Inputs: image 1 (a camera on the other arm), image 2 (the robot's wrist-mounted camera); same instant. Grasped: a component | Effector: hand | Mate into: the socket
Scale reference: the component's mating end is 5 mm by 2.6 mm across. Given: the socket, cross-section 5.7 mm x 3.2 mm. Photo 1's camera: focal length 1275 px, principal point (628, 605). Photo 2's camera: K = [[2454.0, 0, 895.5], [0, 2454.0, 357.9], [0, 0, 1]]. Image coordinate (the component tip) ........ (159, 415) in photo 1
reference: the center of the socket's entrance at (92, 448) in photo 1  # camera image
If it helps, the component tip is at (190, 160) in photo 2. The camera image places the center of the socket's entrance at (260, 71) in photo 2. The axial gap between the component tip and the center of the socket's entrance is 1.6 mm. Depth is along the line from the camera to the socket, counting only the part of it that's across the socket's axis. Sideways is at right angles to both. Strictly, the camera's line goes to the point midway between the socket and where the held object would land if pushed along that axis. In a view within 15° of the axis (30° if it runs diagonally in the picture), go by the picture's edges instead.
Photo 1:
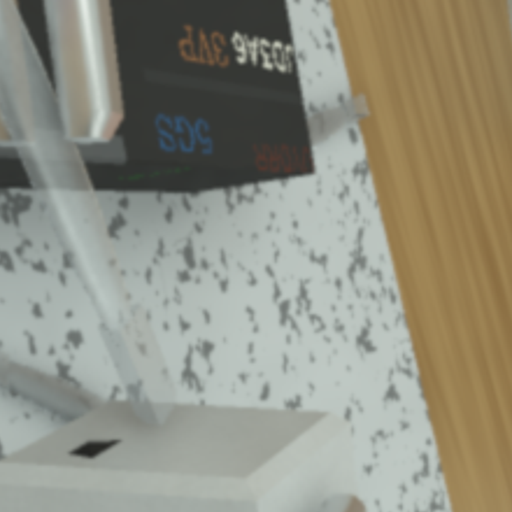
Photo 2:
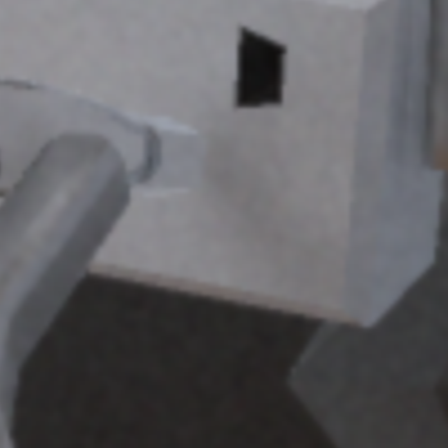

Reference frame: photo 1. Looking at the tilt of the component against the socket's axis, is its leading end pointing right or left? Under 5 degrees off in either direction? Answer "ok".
right
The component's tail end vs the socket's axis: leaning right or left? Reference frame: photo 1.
left
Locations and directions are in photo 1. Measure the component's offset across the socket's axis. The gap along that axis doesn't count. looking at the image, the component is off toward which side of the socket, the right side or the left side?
the right side
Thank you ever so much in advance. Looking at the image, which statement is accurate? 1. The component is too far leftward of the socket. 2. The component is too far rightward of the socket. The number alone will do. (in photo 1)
2
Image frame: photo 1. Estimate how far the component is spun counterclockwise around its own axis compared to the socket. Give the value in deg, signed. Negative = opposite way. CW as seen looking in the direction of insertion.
1.0
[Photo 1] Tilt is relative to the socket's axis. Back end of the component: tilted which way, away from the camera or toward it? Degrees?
Toward the camera, 14.8°
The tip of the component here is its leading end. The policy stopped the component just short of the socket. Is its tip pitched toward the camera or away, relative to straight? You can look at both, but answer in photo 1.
Its tip is pitched away from the camera.
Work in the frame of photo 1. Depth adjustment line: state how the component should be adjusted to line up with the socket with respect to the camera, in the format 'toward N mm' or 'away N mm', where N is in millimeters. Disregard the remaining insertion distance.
toward 3.5 mm
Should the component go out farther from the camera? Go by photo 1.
No
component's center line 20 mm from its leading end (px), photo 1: (82, 230)
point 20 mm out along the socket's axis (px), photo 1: (53, 235)
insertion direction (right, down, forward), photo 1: [-0.01, 0.90, 0.43]
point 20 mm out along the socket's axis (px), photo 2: (131, 154)
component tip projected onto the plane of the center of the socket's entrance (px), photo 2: (199, 154)
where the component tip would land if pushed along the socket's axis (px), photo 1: (161, 430)
